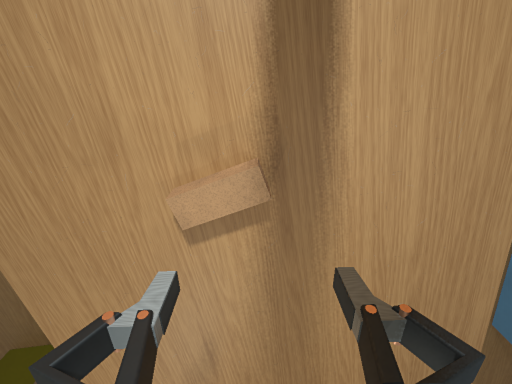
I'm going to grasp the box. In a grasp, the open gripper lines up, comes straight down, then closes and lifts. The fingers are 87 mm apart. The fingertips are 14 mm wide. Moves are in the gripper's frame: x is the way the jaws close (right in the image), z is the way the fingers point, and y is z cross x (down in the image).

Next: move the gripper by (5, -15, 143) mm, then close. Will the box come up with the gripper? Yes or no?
No

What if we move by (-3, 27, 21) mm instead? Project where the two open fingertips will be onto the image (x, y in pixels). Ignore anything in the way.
(187, 289) and (315, 286)

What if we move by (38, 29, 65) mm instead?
(249, 251) and (352, 249)

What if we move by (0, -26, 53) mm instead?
(193, 198) and (315, 195)

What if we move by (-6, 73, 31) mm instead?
(194, 326) and (304, 323)

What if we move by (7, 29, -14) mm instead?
(192, 339) and (348, 335)

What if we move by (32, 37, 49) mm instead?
(242, 271) and (351, 269)

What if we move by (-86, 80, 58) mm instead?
(111, 306) and (209, 304)

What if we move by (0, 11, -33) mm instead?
(162, 350) and (352, 345)
